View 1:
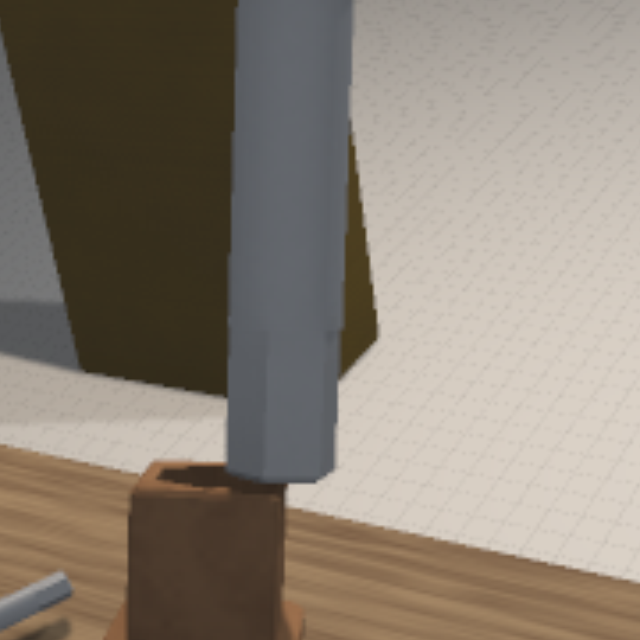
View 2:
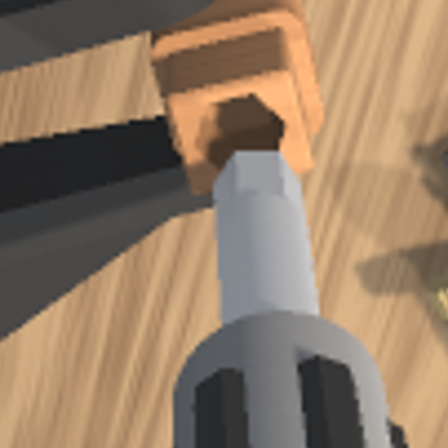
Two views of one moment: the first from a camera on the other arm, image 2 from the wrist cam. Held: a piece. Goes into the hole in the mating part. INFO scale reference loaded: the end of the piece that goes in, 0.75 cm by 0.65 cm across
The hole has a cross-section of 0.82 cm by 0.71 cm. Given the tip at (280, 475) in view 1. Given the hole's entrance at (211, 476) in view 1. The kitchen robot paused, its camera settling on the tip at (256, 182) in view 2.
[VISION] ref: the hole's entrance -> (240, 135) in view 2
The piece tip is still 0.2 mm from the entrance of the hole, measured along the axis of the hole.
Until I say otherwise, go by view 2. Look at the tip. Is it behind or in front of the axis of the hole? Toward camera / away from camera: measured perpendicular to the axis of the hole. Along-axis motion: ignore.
behind

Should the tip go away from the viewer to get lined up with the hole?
no

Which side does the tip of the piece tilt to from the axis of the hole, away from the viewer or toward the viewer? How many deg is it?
0°

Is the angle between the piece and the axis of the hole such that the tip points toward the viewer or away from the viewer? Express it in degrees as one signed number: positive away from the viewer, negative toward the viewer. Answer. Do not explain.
0

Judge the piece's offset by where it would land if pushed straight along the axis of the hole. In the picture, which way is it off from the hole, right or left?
right

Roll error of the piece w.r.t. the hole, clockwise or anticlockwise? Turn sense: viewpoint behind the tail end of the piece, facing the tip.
clockwise

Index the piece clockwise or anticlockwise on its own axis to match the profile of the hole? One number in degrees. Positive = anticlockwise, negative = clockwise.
14
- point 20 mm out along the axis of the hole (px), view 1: (221, 174)
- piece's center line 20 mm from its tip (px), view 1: (290, 173)
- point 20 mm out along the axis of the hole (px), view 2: (246, 244)
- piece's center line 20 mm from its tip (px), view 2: (267, 293)
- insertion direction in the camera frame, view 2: [-0.05, -0.48, 0.87]
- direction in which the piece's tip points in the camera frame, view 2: [-0.07, -0.48, 0.88]
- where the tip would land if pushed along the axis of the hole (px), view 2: (256, 181)
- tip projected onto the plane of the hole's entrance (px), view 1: (280, 478)

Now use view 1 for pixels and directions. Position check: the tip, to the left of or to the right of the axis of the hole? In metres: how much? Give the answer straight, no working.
0.0046 m right

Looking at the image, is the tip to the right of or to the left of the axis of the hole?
right
